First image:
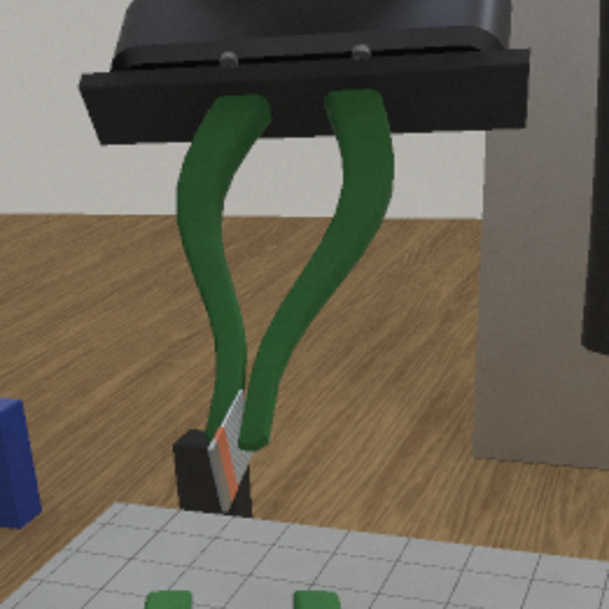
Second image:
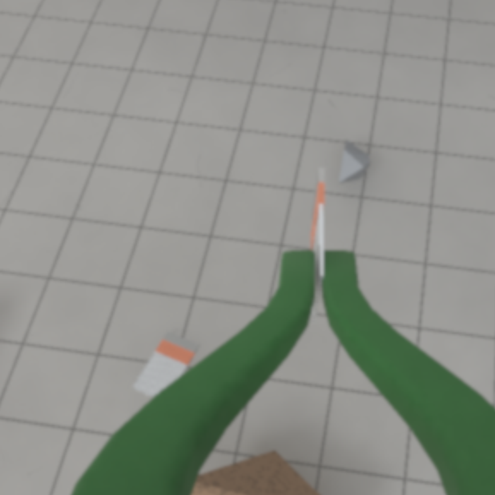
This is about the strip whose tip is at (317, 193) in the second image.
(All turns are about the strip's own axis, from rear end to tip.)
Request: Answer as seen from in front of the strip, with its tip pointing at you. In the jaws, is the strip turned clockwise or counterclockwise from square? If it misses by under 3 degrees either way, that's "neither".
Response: counterclockwise
